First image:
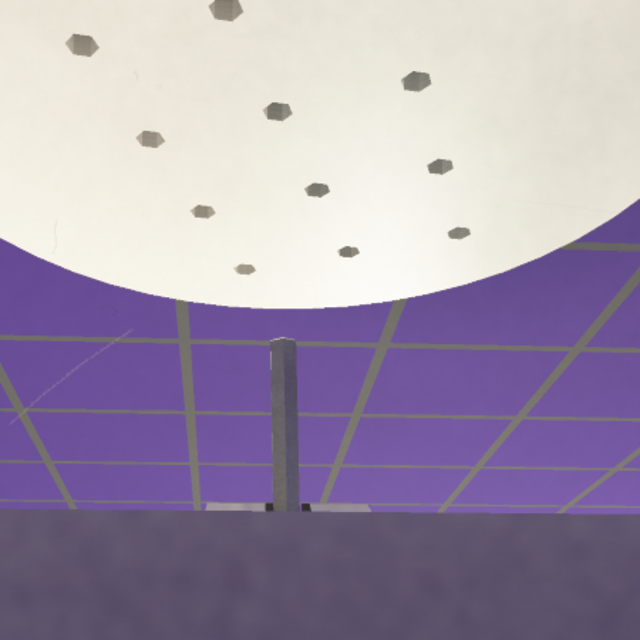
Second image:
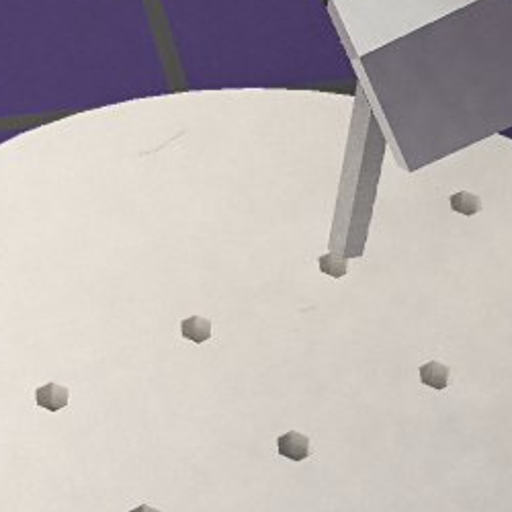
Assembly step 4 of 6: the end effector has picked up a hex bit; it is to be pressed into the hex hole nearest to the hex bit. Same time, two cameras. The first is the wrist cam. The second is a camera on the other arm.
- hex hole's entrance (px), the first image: [277, 111]
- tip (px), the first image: [283, 342]
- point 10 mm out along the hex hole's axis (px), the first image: [278, 166]
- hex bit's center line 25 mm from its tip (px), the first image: [286, 502]
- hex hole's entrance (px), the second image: [294, 445]
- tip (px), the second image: [346, 246]
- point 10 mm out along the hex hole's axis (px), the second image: [306, 400]
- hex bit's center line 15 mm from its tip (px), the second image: [364, 154]
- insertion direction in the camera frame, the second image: [0.02, 0.58, 0.81]
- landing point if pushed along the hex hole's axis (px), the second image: [293, 449]
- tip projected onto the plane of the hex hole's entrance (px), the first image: [281, 113]
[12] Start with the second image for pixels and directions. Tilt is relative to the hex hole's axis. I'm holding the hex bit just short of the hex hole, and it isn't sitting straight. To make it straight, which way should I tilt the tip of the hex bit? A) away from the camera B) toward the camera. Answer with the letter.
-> B
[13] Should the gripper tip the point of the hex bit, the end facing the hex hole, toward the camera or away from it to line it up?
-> Toward the camera
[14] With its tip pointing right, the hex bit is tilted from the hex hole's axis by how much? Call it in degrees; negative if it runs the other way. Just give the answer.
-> 2
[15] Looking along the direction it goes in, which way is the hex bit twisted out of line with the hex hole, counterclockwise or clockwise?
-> It's twisted 19° clockwise out of line.
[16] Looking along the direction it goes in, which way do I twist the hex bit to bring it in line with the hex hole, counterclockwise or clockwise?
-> Twist it 19° counterclockwise.
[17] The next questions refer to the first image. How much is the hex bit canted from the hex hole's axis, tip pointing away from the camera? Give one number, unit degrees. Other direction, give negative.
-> -3
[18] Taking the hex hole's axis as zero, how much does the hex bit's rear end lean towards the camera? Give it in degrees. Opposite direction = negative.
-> -3
